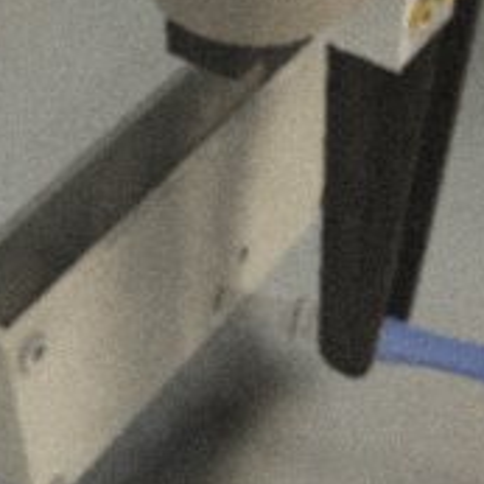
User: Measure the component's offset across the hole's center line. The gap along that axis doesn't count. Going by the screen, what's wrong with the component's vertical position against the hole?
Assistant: It's low
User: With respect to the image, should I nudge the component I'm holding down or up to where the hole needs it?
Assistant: up
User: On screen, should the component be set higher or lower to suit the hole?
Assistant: higher
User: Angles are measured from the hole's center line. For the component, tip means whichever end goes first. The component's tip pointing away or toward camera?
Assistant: toward
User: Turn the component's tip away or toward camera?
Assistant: away
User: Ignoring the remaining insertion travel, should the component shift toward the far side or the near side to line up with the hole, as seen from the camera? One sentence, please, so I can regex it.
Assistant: It should shift toward the far side.
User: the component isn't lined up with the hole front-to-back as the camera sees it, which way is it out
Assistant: forward, toward the camera
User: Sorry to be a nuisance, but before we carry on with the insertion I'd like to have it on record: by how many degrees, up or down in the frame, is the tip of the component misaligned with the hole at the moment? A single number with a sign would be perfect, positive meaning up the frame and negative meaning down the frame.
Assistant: -14°
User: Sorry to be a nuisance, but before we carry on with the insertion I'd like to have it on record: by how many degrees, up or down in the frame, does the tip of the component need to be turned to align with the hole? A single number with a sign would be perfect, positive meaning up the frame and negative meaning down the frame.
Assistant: +14°
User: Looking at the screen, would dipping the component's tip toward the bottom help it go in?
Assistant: No
